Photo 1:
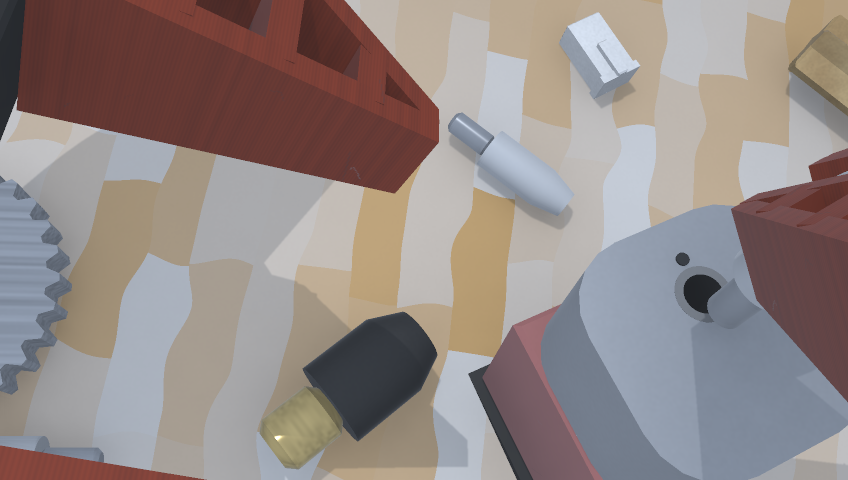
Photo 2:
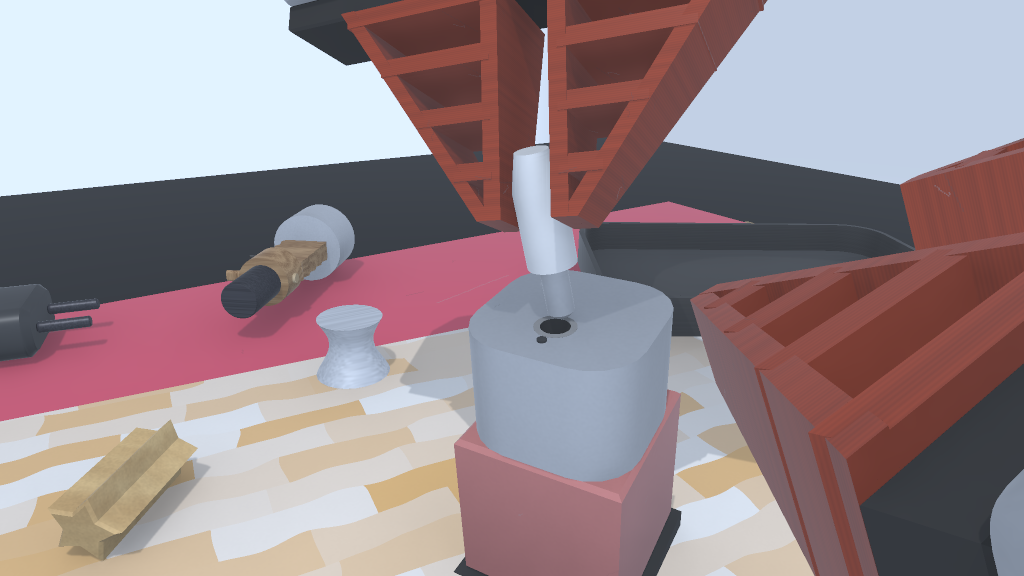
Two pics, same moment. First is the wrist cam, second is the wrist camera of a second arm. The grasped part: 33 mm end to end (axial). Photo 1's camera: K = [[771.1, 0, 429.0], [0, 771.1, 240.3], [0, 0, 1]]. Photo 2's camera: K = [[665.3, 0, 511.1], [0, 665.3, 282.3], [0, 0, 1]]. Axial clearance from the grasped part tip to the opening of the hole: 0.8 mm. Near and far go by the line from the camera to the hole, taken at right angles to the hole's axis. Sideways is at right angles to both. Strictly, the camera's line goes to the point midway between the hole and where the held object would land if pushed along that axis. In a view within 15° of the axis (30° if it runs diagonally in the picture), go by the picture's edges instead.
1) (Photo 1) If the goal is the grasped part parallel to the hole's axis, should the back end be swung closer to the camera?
Yes
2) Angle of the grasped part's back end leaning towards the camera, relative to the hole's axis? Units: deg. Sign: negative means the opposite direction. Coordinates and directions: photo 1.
-9
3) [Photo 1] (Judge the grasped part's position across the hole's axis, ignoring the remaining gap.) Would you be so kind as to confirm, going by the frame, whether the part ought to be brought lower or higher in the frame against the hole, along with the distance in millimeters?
Higher, 4 mm
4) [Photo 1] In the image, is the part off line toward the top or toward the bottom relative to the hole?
Toward the bottom
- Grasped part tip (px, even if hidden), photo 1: (722, 313)
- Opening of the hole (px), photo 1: (703, 293)
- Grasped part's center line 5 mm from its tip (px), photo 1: (741, 298)
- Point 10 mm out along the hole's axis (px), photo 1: (734, 267)
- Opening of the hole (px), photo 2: (555, 326)
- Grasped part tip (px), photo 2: (561, 314)
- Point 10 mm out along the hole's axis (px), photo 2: (554, 280)
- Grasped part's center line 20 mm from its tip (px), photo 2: (544, 220)
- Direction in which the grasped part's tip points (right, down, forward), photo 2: [0.20, 0.90, 0.39]
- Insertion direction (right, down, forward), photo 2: [0.04, 0.89, 0.45]
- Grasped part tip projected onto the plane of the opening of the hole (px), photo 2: (562, 317)
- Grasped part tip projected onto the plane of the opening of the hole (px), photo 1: (719, 315)
